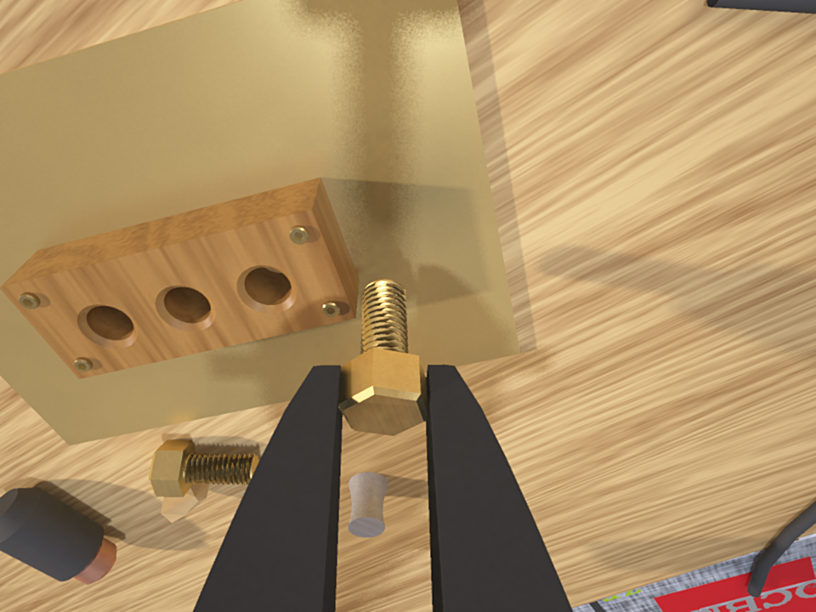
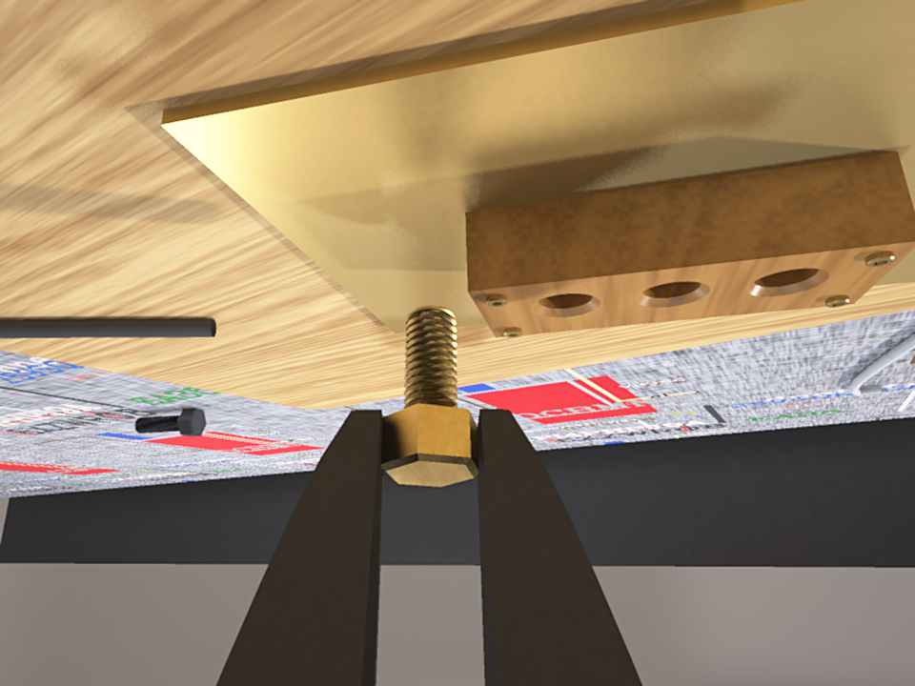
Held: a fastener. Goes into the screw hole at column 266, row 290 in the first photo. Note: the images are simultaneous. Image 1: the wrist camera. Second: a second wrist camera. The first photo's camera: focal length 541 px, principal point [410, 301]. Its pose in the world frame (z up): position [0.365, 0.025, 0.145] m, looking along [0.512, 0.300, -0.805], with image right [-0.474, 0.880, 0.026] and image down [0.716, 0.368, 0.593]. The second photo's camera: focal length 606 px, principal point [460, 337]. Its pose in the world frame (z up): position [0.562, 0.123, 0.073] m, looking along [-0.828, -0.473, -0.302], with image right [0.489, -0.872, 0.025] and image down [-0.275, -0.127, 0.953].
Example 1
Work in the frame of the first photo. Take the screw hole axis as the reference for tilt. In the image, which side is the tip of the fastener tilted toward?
Left

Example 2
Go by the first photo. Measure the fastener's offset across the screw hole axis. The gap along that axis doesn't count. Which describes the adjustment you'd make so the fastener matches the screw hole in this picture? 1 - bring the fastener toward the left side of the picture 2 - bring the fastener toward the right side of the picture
1

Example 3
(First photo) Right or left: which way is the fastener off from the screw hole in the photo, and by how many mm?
Right, 31.3 mm

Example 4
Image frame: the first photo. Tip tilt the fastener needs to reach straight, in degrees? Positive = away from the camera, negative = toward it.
+11°

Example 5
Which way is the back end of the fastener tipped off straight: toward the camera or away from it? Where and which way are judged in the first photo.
The back end is tipped away from the camera.
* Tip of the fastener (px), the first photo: [384, 293]
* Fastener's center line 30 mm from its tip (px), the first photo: [384, 387]
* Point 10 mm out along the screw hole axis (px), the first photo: [259, 312]
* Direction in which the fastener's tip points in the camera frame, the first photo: [-0.03, -0.74, 0.67]
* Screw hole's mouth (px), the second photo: [565, 306]
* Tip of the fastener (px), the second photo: [430, 317]
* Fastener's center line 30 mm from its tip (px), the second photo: [430, 438]
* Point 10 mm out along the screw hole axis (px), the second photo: [569, 346]
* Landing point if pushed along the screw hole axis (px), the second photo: [430, 308]
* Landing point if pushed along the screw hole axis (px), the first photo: [384, 288]

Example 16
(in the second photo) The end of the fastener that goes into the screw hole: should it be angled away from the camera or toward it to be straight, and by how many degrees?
Toward the camera, 12°

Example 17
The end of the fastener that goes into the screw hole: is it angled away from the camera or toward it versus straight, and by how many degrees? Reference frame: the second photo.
Away from the camera, 12°
